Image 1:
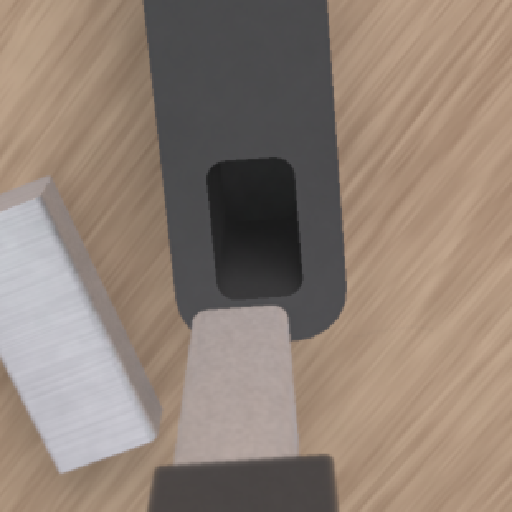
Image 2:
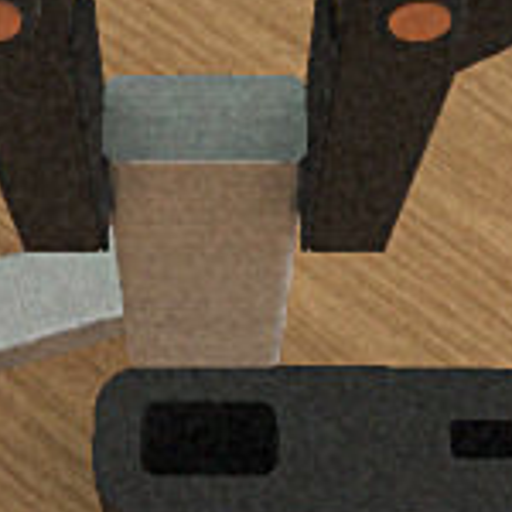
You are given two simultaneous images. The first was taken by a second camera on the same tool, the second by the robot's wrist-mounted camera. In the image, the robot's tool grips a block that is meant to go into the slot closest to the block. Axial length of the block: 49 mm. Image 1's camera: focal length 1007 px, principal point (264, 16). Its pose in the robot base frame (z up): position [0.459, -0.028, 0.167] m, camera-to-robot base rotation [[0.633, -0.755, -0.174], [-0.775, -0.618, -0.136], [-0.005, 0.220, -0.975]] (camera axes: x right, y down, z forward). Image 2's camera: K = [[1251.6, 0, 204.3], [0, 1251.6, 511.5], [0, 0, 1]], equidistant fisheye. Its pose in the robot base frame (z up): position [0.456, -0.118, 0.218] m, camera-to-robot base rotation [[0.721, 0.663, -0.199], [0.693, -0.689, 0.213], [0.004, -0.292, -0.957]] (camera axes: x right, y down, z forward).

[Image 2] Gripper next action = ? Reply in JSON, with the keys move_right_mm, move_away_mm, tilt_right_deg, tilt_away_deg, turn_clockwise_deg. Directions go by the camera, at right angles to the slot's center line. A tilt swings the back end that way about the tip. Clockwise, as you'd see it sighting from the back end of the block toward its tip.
{"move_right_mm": 0.8, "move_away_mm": -0.5, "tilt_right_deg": 0, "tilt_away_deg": 0, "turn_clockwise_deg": 0}
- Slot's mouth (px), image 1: (255, 229)
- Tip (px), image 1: (246, 388)
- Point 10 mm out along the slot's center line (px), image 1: (254, 260)
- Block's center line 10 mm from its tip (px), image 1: (244, 447)
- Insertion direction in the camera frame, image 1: [0.00, -0.22, 0.98]
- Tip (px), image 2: (204, 331)
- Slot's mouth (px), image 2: (208, 438)
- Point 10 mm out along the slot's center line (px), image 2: (209, 415)
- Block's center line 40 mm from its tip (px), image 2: (204, 167)
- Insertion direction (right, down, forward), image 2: [0.00, 0.29, 0.96]
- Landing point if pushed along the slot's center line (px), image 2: (203, 435)
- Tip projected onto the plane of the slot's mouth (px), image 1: (252, 234)
